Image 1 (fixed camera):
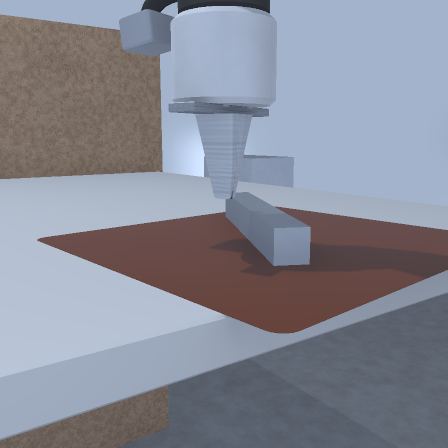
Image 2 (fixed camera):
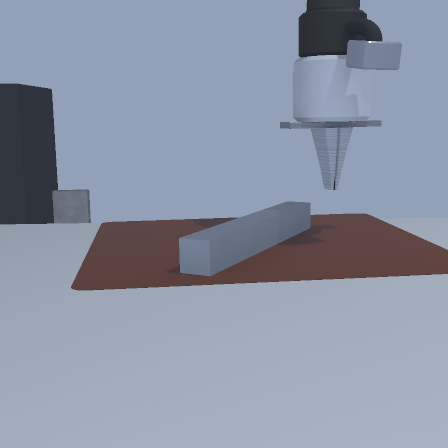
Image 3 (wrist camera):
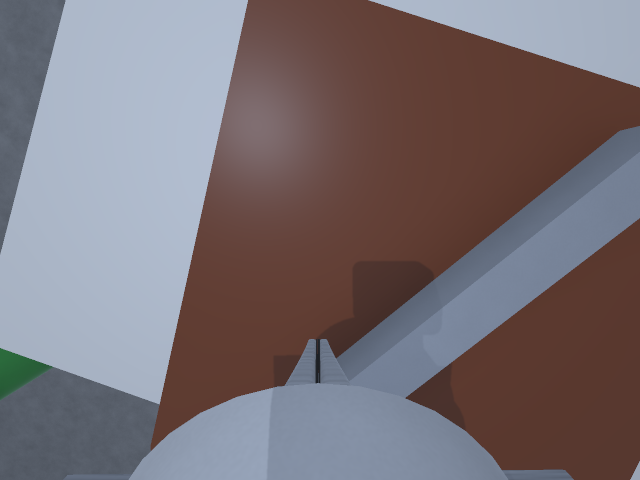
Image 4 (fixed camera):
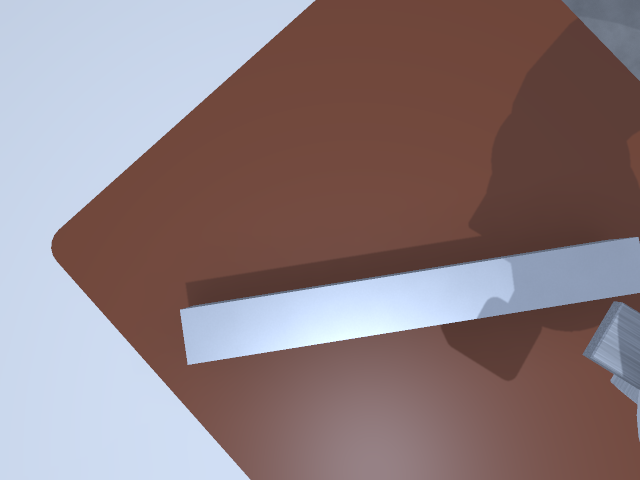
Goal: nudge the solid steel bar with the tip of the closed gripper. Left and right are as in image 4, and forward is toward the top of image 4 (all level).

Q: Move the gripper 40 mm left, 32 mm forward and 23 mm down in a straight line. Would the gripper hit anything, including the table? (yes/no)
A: yes
